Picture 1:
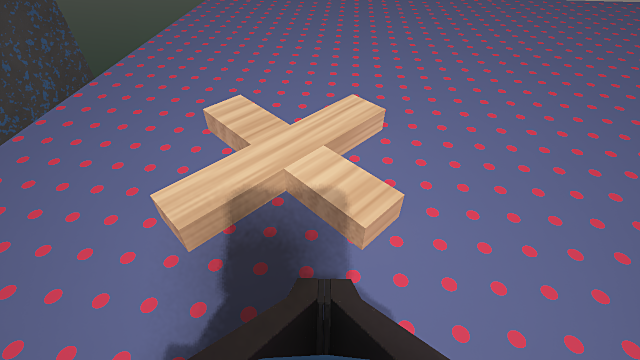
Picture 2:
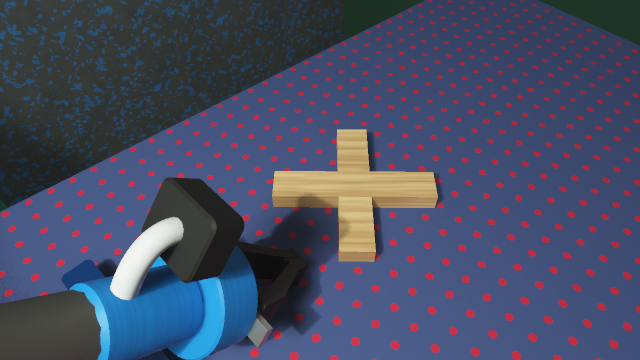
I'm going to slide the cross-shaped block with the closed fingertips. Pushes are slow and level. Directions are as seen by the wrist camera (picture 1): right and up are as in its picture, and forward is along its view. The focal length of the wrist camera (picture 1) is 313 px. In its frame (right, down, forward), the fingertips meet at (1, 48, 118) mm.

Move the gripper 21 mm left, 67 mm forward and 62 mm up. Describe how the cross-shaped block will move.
It slides along with almost no turn.

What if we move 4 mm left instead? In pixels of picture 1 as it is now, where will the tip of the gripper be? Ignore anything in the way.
(313, 308)

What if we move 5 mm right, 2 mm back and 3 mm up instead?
(337, 301)

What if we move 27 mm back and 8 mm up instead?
(324, 317)

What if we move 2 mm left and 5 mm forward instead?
(318, 302)

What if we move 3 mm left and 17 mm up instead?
(316, 263)
